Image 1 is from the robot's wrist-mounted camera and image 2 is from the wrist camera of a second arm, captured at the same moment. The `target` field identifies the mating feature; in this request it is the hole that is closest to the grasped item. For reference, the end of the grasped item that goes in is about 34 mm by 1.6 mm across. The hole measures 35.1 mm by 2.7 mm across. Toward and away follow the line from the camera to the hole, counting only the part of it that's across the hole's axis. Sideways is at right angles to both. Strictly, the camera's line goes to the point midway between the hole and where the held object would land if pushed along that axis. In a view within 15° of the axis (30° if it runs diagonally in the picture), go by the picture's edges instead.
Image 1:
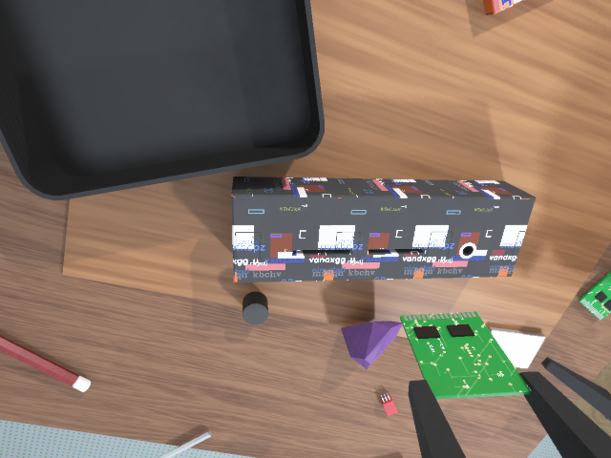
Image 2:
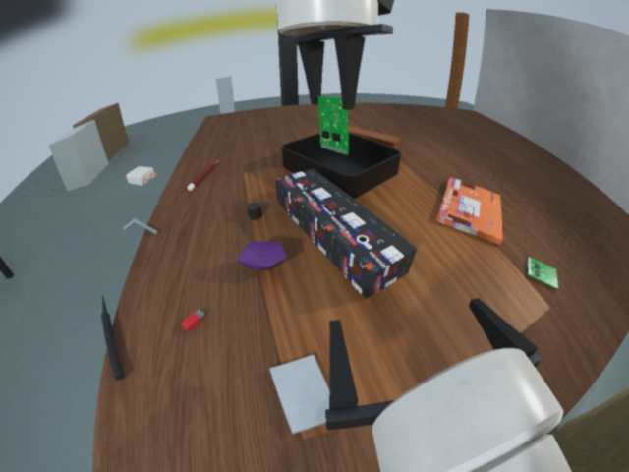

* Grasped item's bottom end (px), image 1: (437, 314)
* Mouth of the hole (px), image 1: (397, 251)
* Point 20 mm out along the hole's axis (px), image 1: (409, 268)
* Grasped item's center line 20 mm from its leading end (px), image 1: (453, 344)
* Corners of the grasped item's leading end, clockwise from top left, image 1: (400, 315), (476, 311), (475, 314), (399, 318)
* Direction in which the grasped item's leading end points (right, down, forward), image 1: [-0.02, -0.42, 0.91]
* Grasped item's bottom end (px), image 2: (334, 150)
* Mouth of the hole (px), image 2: (333, 213)
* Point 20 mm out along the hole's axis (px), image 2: (334, 196)
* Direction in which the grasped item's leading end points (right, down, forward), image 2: [0.07, 0.83, 0.55]
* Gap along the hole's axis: 64.5 mm
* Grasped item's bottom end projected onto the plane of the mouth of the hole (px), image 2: (332, 211)
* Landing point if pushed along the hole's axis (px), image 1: (391, 250)
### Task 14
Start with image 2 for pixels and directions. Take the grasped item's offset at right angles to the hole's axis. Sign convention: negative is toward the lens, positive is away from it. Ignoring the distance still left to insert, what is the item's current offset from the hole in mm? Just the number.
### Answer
3.6
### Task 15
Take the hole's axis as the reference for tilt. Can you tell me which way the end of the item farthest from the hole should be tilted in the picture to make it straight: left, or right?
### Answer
Right
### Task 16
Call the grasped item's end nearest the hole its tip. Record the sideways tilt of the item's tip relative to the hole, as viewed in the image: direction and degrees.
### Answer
Right, 3.6°
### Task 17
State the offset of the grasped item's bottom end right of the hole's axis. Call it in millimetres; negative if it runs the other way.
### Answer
-1.5
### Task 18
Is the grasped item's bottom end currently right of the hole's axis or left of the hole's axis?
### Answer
Left
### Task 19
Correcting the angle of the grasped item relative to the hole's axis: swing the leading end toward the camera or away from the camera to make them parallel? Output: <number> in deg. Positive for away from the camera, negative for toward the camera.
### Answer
5.4
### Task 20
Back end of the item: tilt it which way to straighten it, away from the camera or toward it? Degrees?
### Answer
Toward the camera, 5.4°
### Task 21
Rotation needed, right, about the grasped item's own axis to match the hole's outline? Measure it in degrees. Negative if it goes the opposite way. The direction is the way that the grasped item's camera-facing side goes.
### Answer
-5.9
